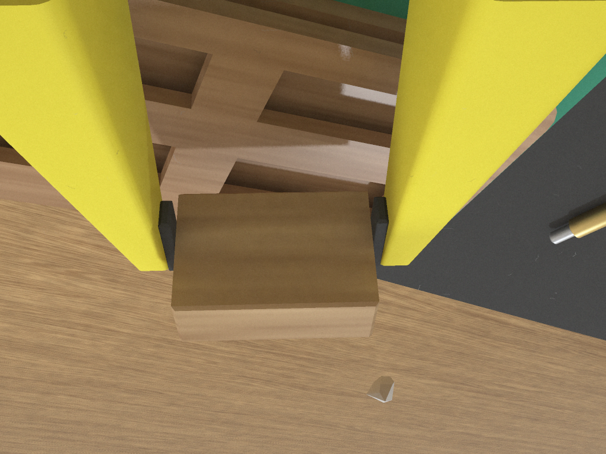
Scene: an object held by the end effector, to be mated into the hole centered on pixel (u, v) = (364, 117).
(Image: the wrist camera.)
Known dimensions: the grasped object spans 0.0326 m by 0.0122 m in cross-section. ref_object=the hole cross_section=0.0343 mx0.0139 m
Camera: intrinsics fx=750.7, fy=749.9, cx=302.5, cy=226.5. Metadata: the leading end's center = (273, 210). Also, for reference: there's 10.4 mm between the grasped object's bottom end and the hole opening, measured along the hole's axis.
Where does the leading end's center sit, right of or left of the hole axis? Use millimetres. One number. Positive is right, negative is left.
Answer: -17

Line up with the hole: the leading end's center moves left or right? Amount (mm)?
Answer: Right, 17 mm

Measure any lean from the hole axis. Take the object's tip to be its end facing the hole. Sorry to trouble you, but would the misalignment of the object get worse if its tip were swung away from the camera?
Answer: Yes

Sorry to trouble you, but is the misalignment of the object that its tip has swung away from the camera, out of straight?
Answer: Yes

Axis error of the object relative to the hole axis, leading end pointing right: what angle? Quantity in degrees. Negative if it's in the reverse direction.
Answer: 0

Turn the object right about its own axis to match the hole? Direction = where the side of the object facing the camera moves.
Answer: Yes

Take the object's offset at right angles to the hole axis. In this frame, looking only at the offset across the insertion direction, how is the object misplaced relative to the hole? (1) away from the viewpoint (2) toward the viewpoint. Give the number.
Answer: 1

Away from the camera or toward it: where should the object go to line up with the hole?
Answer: Toward it
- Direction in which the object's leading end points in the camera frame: [-0.04, -0.83, 0.56]
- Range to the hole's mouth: 13.1 cm
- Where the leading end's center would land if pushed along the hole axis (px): (272, 162)
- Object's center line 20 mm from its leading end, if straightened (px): (276, 313)
